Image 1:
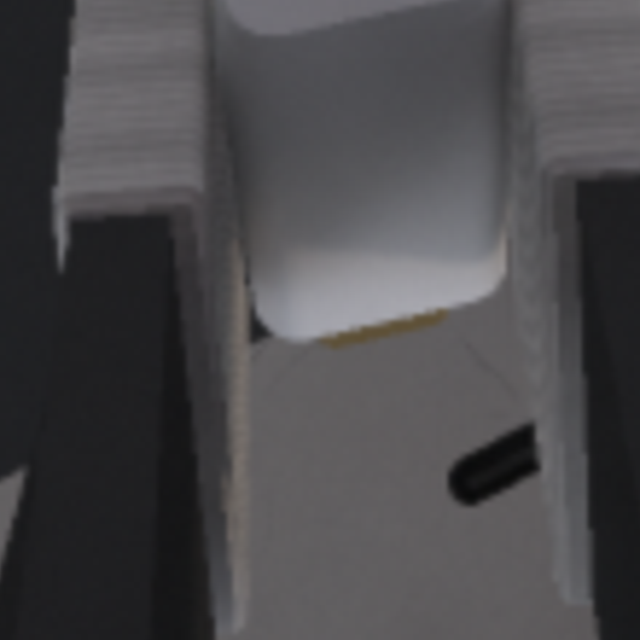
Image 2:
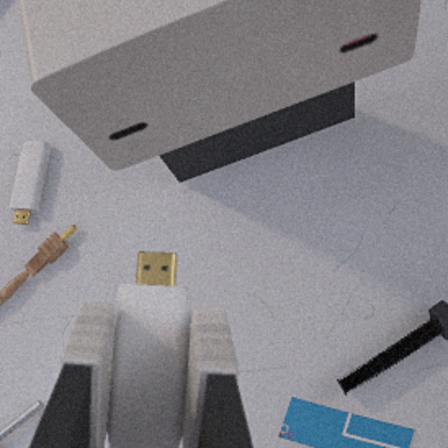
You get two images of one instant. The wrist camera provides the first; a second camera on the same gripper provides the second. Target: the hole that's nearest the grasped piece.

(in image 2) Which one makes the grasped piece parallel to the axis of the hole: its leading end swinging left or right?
left
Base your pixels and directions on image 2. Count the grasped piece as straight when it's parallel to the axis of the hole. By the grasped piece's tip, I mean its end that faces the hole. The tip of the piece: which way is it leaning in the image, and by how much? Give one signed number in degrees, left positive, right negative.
-18°
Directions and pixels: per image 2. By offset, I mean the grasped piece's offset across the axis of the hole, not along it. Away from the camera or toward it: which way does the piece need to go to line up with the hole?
toward
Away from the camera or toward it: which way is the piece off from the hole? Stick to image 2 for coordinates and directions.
away
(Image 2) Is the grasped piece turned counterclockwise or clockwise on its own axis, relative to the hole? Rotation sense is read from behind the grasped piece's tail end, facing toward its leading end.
clockwise
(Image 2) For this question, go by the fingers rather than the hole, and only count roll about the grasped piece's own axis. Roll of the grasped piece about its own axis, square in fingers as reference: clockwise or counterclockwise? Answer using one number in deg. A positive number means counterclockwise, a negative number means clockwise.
9
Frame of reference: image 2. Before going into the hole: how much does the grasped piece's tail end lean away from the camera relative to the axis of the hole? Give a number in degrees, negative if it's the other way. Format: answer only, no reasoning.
9
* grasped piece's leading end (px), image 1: (382, 319)
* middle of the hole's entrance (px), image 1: (507, 461)
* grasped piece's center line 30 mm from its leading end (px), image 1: (364, 82)
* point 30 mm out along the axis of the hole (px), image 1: (369, 385)
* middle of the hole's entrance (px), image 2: (128, 131)
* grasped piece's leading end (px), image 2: (157, 252)
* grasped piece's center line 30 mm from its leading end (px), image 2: (147, 400)
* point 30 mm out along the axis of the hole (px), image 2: (162, 260)
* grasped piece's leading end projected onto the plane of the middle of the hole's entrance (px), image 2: (128, 141)
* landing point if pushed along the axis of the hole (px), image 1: (502, 393)
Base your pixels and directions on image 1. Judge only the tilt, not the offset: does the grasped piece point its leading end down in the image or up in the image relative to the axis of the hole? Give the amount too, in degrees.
down, 19°
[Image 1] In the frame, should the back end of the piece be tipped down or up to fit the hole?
down
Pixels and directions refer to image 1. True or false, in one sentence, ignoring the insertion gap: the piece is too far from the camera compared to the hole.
True, it is too far from the camera.
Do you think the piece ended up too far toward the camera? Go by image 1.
No
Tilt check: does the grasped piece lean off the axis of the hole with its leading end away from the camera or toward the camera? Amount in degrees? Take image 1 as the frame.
away, 8°
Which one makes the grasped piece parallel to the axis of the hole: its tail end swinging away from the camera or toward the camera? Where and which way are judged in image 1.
away
